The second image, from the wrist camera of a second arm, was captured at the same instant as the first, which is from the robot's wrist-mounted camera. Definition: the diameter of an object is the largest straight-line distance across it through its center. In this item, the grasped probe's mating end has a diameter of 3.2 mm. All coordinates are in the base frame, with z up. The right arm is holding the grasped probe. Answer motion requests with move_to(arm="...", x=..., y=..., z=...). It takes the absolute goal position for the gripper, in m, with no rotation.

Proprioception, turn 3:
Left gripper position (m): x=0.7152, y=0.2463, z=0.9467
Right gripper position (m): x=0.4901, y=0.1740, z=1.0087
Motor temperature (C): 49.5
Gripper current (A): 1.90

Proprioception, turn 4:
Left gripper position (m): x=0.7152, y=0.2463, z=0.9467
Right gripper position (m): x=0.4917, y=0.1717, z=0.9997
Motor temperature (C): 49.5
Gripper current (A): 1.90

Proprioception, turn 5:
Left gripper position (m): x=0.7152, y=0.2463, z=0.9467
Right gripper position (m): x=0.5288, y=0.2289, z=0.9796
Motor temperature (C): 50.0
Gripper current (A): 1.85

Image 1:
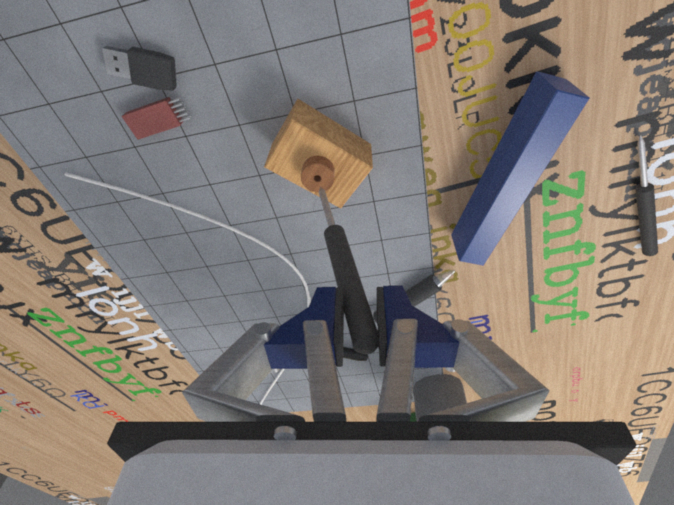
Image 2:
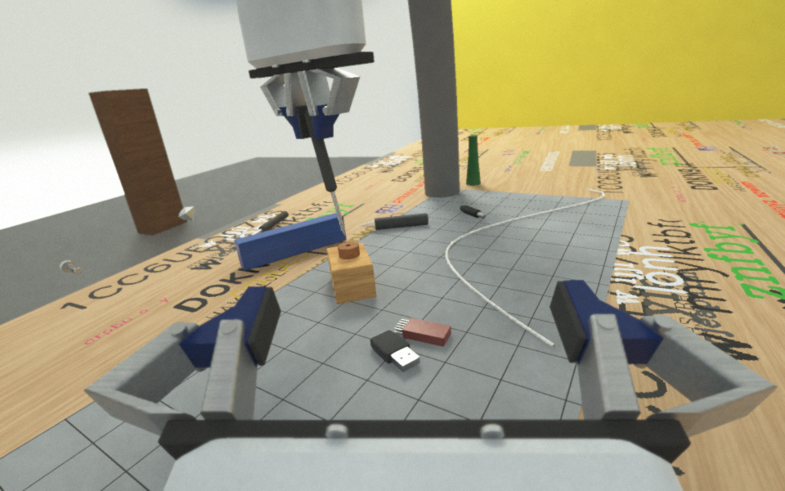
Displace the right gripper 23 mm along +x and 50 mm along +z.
move_to(arm="right", x=0.5518, y=0.2289, z=1.0296)
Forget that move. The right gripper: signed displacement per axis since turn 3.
x=0.0387, y=0.0549, z=-0.0291
